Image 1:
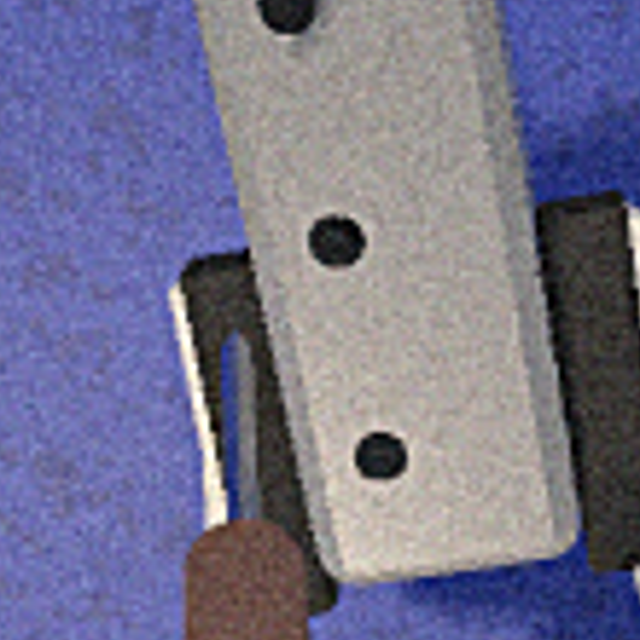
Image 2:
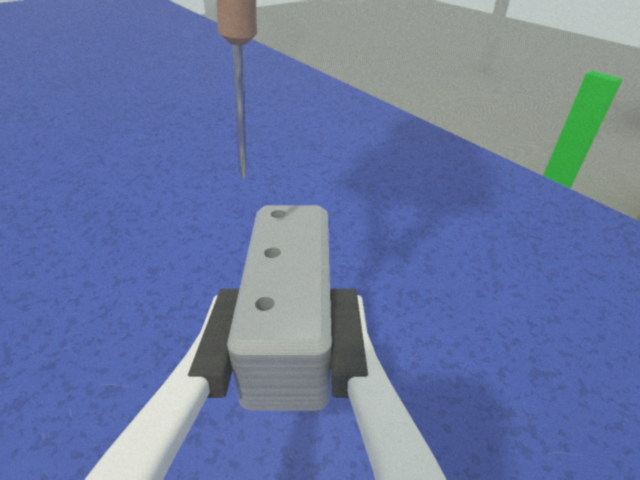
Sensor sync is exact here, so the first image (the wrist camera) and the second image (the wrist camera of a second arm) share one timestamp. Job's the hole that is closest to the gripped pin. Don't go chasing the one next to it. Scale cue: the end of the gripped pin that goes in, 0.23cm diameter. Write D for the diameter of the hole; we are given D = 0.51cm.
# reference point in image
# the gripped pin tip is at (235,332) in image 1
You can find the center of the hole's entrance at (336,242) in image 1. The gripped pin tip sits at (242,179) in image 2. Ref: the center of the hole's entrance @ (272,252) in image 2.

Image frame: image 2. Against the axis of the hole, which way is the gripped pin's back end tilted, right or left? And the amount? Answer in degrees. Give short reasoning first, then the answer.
Tip at (242,179)
30 mm back along its center line: (238,64)
If it were straight, that would be at (228,61)
The difference has a component of 10.4 px right
At about 4.56 px/mm, that's 10.4 / 4.56 = 2.3 mm
Its back end leans asin(2.3 / 30) = 4° that way, so its tip points left
Answer: 4° right
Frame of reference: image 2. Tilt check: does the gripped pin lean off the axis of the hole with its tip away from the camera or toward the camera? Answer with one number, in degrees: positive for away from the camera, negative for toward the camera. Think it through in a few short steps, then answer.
If it were straight, the gripped pin would be seen about 62° from end-on
It's seen about 57° from end-on
Its back end leans 62 - 57 = 5° toward the camera, so its tip points away from the camera
Answer: 5
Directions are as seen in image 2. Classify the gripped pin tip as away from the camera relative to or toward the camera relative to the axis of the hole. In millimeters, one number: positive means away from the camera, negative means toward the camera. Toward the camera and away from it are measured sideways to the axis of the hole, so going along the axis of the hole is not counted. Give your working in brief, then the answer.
Image 2: tip at (242,179), hole at (272,252)
Image 1: tip at (235,332), hole at (336,242)
Let g be the gap along the axis, d the offset away from image 2's camera, and s the offset to the right in image 2
s ≈ -6.0 mm
In image 2 it looks 20.2 mm out along the axis: 0.79 g + 0.62 d + 0.02 s = 20.2
In image 1 it looks 8.4 mm out along the axis: 0.34 g - 0.82 d - 0.47 s = 8.4
Solving: g = 23.4 mm, d = 2.9 mm
Answer: 2.9
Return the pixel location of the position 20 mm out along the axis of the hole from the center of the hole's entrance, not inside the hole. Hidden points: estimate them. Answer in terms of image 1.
(323,326)
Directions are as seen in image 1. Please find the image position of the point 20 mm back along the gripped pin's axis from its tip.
(240,451)
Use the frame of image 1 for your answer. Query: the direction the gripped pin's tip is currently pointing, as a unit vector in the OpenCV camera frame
[-0.09, -0.53, 0.84]
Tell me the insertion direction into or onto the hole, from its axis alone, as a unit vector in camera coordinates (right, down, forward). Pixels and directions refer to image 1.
[0.01, -0.48, 0.88]
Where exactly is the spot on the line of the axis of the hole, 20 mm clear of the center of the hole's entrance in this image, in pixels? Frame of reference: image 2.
(267,194)
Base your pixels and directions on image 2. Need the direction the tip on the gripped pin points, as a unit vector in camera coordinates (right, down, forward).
[-0.09, 0.75, 0.66]
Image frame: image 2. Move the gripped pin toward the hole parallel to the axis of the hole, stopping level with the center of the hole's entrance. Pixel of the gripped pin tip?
(251,248)
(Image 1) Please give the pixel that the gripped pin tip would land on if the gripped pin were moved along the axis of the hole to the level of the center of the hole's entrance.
(259,233)
